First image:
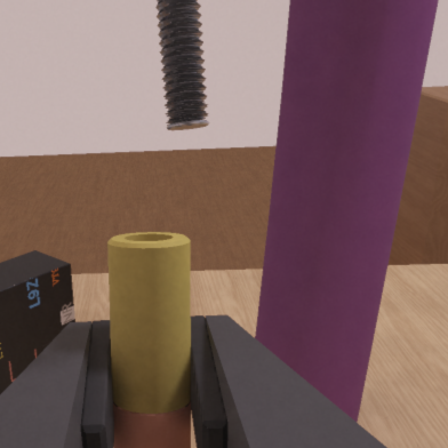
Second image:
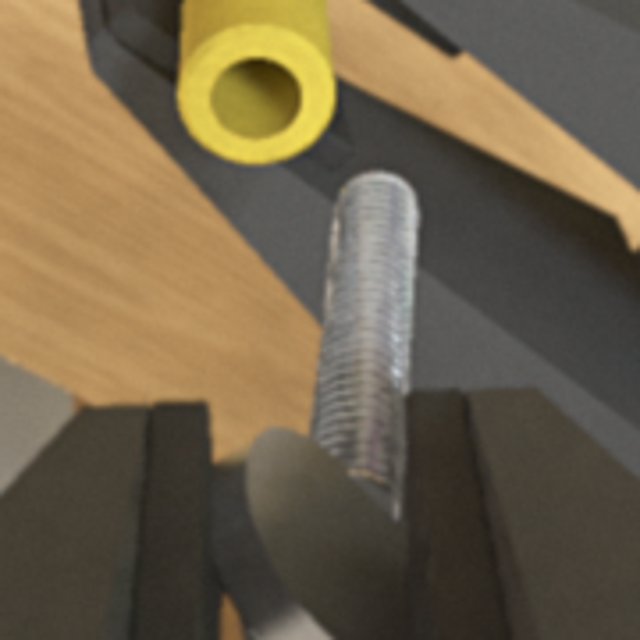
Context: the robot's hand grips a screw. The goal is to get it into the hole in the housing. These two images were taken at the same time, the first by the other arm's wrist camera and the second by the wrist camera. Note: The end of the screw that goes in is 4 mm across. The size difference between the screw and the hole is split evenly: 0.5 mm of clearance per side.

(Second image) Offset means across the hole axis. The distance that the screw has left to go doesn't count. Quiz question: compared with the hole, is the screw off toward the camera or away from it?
Away from it
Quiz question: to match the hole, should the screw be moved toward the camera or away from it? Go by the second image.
Toward it
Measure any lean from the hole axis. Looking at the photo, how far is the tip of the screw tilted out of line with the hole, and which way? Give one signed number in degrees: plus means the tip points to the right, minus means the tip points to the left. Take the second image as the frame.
6°
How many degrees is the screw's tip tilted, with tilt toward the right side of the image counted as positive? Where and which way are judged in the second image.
6°
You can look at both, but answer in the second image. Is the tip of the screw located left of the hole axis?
no
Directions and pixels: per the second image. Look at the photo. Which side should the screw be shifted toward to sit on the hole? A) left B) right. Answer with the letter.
A
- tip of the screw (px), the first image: [187, 127]
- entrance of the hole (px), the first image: [148, 237]
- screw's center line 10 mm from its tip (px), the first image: [178, 12]
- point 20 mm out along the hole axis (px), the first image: [145, 29]
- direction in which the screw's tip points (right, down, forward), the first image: [0.10, 0.99, 0.13]
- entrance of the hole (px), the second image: [256, 98]
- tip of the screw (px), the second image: [377, 205]
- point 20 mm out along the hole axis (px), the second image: [258, 306]
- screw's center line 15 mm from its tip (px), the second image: [360, 386]
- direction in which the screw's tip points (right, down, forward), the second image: [0.15, -0.55, 0.82]
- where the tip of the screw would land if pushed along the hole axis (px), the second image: [365, 103]
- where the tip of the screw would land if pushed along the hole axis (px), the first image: [188, 243]
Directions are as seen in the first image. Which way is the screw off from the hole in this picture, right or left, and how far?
Right, 4 mm
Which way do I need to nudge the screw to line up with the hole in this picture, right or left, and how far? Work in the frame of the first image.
Left, 4 mm
